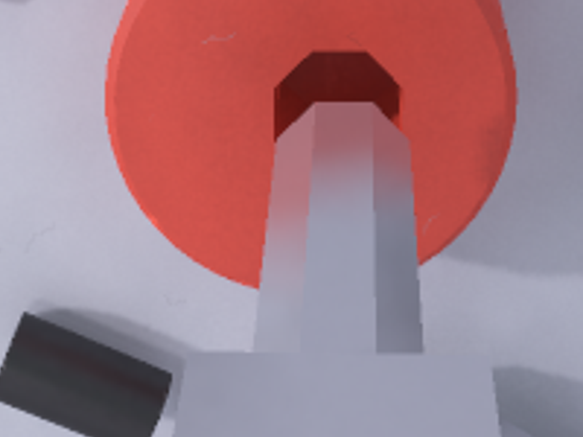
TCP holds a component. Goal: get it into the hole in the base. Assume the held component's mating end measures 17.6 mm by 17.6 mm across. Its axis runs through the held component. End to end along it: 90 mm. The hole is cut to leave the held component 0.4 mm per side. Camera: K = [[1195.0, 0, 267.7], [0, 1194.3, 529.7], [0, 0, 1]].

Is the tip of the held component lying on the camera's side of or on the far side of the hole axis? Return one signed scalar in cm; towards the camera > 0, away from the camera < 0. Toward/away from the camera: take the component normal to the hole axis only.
-0.02
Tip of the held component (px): [342, 165]
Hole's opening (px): [338, 115]
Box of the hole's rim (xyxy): [273, 51, 403, 175]
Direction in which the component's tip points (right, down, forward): [0.06, -0.68, 0.73]
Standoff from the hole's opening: 1.51 cm
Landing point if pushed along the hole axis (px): [343, 117]
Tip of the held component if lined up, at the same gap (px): [336, 163]
